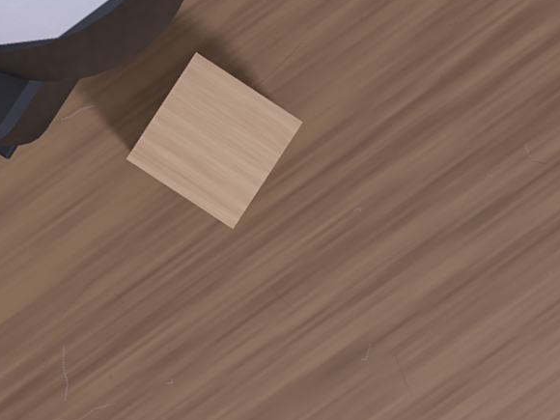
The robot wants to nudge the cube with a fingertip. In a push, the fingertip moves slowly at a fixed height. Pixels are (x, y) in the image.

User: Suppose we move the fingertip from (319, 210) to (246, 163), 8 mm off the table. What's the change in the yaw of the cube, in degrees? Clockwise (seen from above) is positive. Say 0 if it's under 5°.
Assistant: 0
